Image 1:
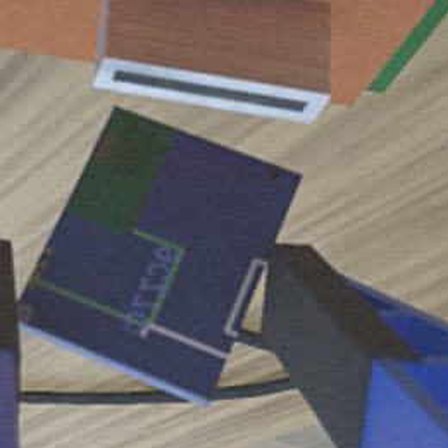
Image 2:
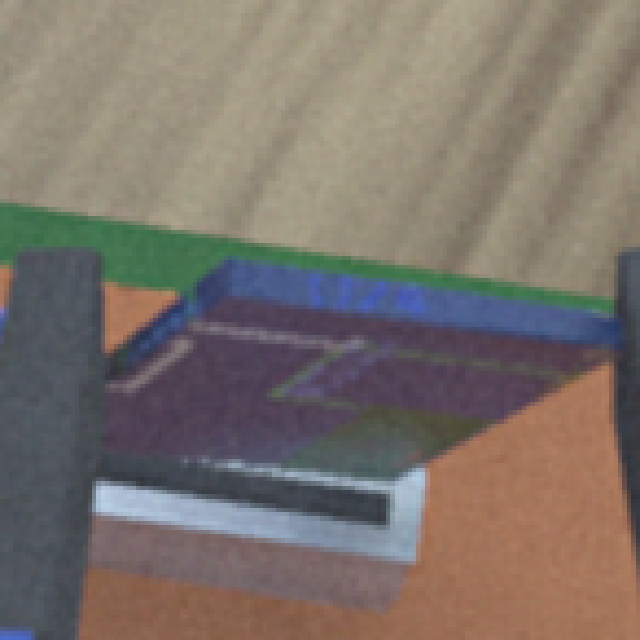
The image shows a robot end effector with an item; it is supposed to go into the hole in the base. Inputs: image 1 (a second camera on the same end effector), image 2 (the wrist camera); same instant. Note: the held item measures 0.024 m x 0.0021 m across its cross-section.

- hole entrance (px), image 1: (209, 91)
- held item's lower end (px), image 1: (206, 143)
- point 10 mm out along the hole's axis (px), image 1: (206, 161)
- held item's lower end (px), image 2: (216, 447)
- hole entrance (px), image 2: (207, 481)
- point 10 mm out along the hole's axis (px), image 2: (217, 436)
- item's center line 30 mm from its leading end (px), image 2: (417, 315)
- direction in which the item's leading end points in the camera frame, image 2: [-0.40, 0.37, 0.84]
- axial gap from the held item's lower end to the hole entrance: 7.5 mm
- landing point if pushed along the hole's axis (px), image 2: (209, 481)
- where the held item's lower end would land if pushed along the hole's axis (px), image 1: (208, 91)

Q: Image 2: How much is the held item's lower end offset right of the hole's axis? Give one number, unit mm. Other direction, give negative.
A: 0.1

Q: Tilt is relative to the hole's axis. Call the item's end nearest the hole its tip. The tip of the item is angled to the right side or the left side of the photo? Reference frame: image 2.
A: It is angled to the left side.

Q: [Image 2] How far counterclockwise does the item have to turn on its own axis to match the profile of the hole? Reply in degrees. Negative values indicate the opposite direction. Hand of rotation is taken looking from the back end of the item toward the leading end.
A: -7.5

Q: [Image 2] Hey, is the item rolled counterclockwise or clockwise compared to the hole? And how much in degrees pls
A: counterclockwise, 7.5°

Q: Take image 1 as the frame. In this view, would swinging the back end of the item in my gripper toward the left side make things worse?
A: Yes

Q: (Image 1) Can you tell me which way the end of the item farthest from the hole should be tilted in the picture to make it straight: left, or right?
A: Right
